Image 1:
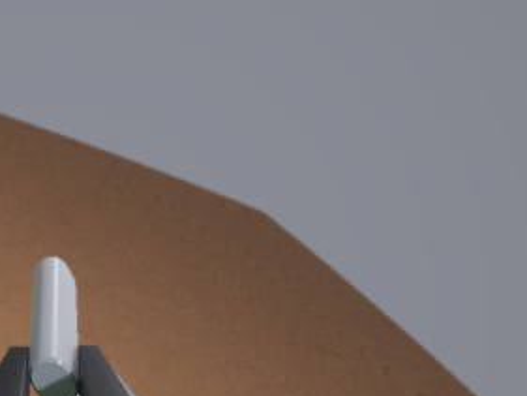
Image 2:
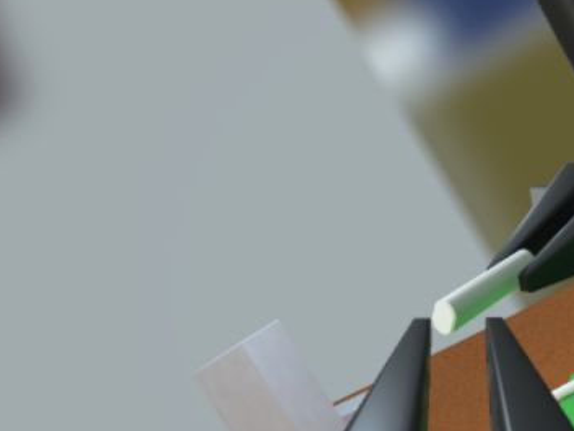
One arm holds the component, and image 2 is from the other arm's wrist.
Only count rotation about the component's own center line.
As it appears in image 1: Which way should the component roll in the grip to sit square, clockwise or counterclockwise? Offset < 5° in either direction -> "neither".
Clockwise

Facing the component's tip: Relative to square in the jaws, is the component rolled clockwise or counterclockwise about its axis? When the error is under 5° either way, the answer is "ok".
Clockwise

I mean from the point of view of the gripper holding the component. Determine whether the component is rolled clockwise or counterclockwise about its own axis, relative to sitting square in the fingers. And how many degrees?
Counterclockwise, 26°
